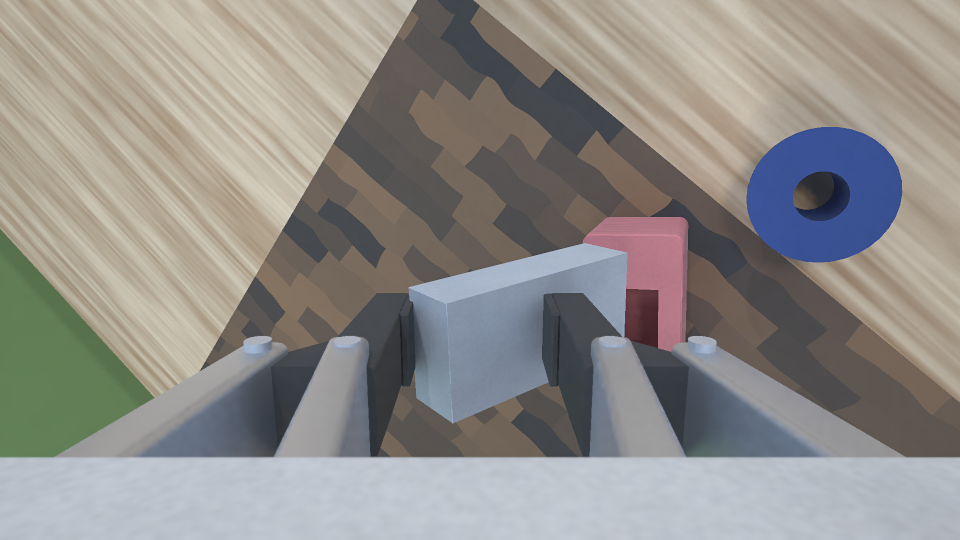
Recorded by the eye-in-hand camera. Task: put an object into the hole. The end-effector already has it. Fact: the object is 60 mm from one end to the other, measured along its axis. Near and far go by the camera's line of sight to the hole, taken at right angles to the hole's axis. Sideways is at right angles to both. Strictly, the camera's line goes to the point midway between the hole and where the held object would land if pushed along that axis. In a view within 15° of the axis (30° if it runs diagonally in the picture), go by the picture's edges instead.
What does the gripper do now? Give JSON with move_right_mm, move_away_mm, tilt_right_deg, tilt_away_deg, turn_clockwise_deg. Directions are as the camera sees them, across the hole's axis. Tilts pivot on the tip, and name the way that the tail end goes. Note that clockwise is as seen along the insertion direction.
{"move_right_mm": 12.2, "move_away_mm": 15.9, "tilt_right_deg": 27, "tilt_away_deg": -15, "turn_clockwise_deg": -3}

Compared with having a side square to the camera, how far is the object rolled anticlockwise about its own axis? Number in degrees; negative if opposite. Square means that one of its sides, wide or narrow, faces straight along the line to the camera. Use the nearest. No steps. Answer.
-28

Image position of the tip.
(604, 295)

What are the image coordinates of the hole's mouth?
(632, 332)

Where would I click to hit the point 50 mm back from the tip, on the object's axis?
(464, 343)

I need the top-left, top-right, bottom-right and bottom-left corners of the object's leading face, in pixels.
(585, 243), (627, 252), (623, 349), (583, 334)

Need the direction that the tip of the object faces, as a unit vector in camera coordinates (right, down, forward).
[0.79, -0.20, 0.58]

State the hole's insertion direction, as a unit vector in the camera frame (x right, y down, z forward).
[0.36, -0.23, 0.90]

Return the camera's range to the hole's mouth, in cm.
20.1 cm

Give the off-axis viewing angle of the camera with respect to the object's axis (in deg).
43°

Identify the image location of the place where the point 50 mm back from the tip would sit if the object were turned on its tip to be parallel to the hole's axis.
(563, 360)

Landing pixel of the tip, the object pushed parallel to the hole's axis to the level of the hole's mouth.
(617, 274)

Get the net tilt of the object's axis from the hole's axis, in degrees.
31°
